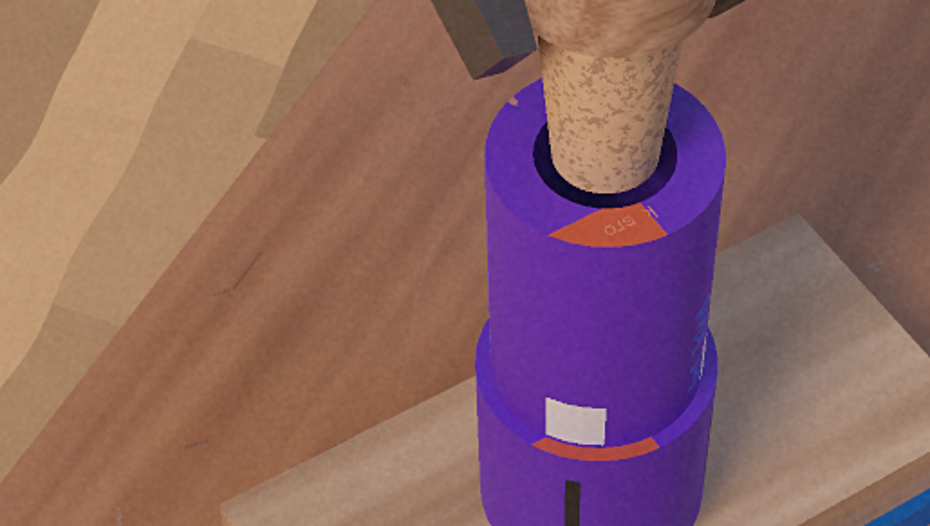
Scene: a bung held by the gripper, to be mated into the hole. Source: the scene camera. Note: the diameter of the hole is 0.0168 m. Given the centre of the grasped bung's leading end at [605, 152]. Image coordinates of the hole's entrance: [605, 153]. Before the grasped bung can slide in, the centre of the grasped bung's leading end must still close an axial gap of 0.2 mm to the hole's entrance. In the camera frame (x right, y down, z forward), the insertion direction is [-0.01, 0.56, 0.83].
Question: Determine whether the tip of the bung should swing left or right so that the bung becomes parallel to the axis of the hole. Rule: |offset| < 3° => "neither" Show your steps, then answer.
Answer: Tip at [605, 152]
20 mm back along its center line: [610, 27]
If it were straight, that would be at [610, 27]
The difference has a component of 0.0 px right
At about 9.29 px/mm, that's 0.0 / 9.29 = 0.0 mm
Its tail end leans asin(0.0 / 20) = 0° that way
Answer: neither
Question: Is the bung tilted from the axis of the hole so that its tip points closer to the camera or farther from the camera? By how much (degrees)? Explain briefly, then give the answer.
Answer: Tip at [605, 152]
20 mm back along its center line: [610, 27]
If it were straight, that would be at [610, 27]
The difference has a component of 0.0 px farther from the camera
At about 6.66 px/mm, that's 0.0 / 6.66 = 0.0 mm
Its tail end leans asin(0.0 / 20) = 0° that way
Answer: 0°
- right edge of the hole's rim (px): [677, 156]
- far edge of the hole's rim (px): [607, 100]
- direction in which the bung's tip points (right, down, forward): [-0.01, 0.56, 0.83]
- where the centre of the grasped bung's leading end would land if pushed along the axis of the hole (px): [605, 153]
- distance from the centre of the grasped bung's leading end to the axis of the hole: 0.0 mm
